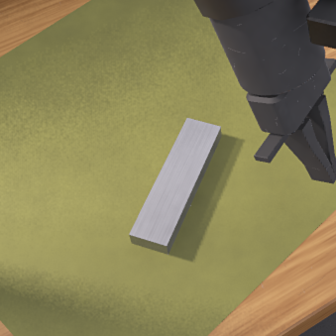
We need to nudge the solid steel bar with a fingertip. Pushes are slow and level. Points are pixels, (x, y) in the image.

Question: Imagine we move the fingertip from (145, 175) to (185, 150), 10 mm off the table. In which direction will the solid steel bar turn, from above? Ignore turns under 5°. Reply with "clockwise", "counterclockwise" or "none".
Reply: clockwise

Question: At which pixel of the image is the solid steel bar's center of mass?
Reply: (178, 182)

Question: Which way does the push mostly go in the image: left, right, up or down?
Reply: right
